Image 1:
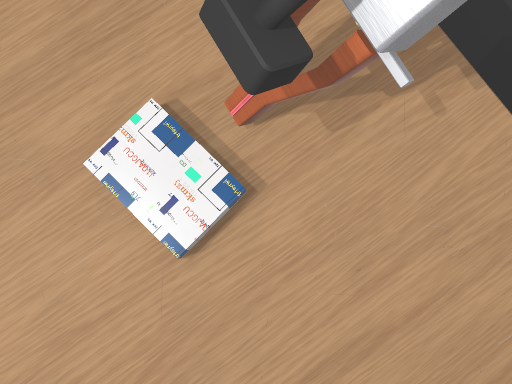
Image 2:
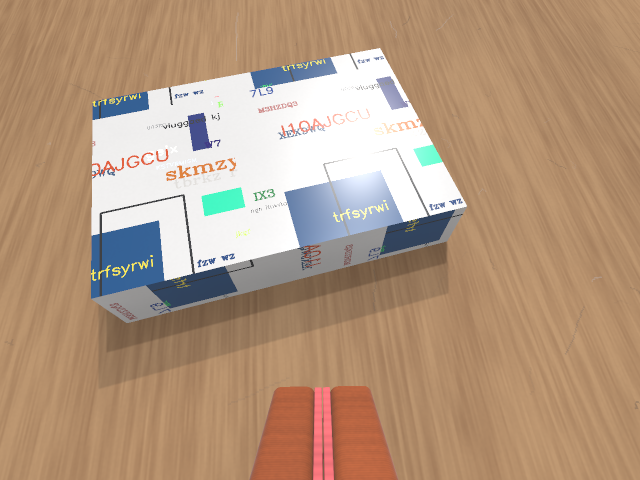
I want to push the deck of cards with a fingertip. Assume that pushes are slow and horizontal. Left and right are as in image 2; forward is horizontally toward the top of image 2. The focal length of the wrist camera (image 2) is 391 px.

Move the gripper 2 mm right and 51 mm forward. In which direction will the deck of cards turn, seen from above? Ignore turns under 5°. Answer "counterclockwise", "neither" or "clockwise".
counterclockwise

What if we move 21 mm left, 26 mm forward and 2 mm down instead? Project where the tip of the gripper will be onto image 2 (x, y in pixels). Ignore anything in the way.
(240, 305)
